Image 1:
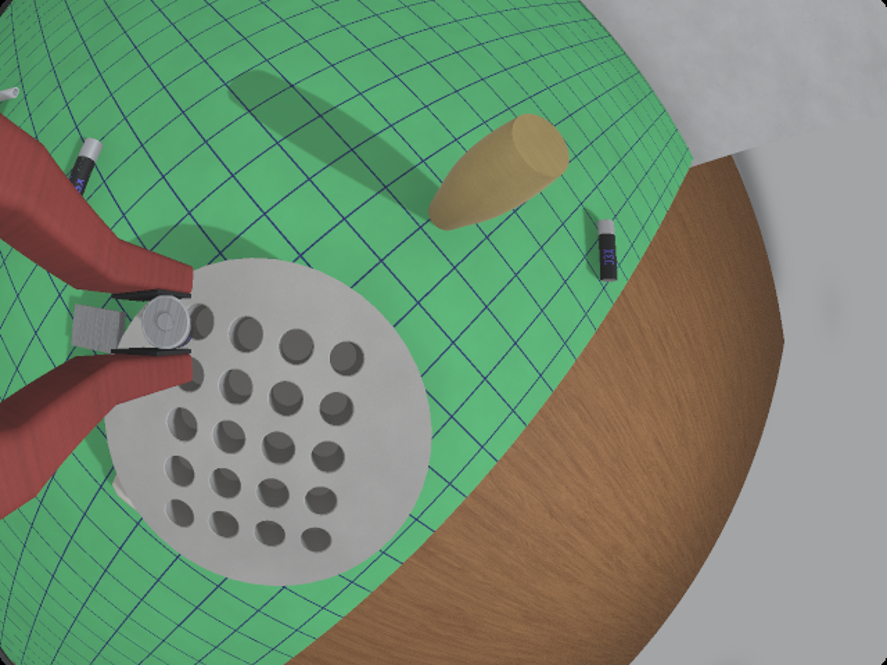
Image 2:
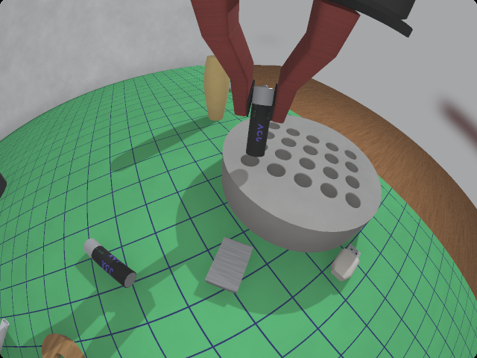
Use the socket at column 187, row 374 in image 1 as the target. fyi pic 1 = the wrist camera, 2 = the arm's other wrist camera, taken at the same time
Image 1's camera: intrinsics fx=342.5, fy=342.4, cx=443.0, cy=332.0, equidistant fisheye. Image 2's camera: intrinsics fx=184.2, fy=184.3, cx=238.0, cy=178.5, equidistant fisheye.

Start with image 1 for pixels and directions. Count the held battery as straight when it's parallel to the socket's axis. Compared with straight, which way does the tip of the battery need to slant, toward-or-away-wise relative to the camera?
Toward the camera
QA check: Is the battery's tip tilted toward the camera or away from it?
The tip is tilted 17° away from the camera.
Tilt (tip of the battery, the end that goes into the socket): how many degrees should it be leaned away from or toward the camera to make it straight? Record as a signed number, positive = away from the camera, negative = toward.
-17°
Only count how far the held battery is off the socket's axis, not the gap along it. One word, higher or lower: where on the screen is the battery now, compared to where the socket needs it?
higher
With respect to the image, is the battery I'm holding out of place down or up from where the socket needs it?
up
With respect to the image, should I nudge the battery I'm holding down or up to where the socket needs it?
down
